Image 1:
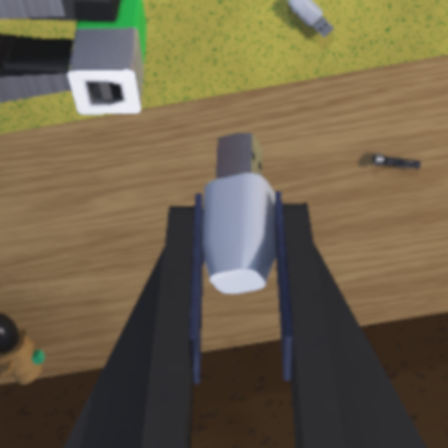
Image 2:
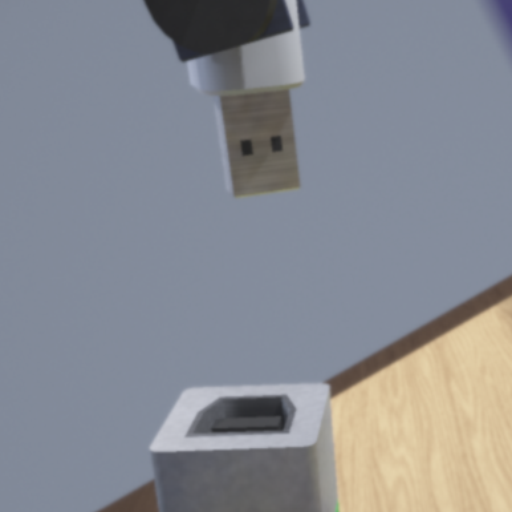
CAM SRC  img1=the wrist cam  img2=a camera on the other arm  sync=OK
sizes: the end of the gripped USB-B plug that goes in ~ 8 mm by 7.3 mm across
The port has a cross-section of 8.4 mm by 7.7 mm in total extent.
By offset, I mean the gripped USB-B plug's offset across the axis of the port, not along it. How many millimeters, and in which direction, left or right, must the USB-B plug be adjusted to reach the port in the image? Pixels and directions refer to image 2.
4.1 mm, left
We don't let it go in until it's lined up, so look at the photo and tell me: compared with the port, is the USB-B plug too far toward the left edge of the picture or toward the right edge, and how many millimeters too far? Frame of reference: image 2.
Toward the right edge, 4.1 mm
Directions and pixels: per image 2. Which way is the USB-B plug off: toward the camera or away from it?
Away from the camera, 30.2 mm.
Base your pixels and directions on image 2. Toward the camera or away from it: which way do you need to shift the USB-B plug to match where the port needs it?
Toward
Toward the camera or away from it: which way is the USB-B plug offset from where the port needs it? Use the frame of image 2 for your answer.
Away
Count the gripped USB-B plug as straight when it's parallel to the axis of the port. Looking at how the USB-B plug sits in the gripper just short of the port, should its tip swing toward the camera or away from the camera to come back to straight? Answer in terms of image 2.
Its tip should swing 2° toward the camera.
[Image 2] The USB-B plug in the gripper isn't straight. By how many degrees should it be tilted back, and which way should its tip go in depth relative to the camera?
2°, tip toward the camera
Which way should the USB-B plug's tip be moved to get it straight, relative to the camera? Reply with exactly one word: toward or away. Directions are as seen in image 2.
toward
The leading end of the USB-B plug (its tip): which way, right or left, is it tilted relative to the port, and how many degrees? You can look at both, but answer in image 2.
Right, 2°
